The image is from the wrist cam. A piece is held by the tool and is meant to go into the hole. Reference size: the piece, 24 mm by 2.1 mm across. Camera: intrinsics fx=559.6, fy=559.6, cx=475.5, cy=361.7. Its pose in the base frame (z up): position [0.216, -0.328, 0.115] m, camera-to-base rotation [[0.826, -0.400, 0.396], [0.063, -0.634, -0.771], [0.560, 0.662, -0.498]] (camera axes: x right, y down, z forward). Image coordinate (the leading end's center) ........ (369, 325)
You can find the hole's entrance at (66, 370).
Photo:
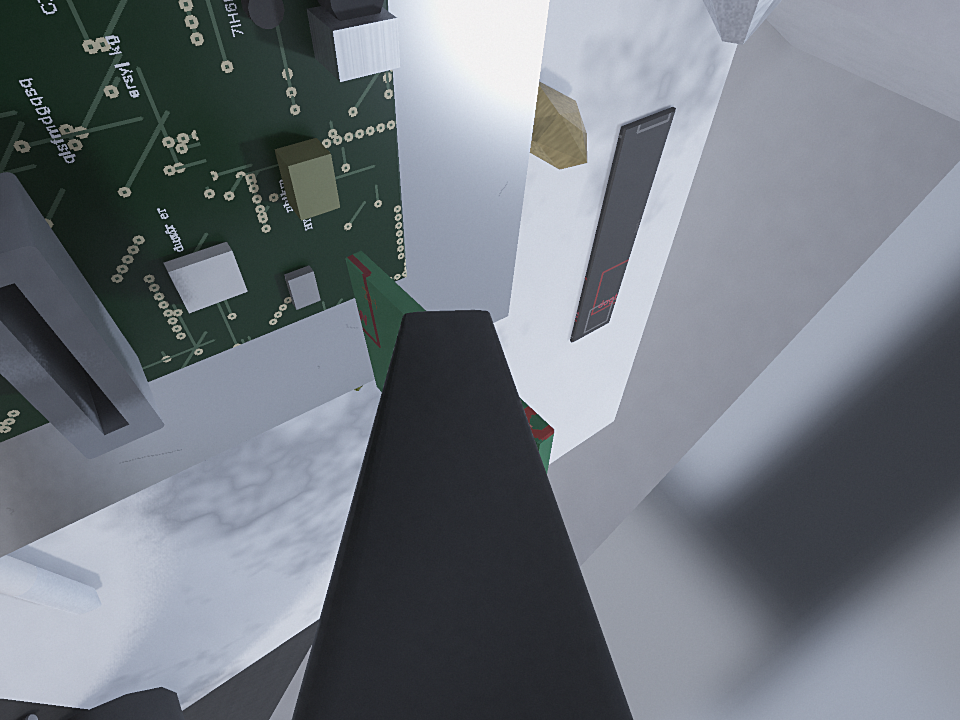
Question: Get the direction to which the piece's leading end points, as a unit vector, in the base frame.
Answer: [-0.09, -0.05, -0.99]
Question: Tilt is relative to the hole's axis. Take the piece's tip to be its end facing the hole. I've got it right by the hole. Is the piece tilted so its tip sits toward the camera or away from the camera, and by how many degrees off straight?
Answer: Tip away from the camera, 3°
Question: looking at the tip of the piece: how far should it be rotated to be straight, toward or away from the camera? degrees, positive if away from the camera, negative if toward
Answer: -3°
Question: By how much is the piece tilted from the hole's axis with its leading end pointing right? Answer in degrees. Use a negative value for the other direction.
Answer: -5
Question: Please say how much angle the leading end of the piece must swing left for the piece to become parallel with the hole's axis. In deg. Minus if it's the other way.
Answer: -5
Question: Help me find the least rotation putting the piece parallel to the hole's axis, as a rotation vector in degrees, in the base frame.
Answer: [3, -5, 0]
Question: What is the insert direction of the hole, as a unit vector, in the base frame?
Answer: [0.00, 0.00, -1.00]
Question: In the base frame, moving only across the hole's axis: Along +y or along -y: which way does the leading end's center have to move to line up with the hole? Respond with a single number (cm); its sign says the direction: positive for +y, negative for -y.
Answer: 0.28
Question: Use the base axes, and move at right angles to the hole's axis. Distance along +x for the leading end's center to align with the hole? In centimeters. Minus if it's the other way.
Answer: -3.27
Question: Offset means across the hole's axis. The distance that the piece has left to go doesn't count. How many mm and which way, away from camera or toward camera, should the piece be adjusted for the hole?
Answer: 4.7 mm toward the camera.
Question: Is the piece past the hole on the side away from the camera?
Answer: Yes
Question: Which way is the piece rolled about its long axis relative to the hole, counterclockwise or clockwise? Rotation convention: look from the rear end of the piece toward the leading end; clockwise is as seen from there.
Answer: counterclockwise
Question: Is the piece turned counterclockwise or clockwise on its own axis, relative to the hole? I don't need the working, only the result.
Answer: counterclockwise
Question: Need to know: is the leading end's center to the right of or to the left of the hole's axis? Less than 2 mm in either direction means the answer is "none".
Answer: right
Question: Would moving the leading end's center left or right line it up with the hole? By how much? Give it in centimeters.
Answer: left, 3.25 cm
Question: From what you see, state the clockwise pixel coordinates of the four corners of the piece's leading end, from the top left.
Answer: (344, 257), (360, 249), (387, 378), (375, 385)
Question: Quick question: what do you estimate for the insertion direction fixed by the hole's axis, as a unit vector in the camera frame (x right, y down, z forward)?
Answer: [-0.56, -0.66, 0.50]
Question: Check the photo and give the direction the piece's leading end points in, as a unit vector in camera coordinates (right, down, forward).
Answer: [-0.63, -0.59, 0.50]
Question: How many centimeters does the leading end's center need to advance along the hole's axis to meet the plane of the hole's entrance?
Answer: 0.85 cm
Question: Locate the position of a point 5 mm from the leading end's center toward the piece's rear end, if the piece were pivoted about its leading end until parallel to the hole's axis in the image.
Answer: (387, 350)
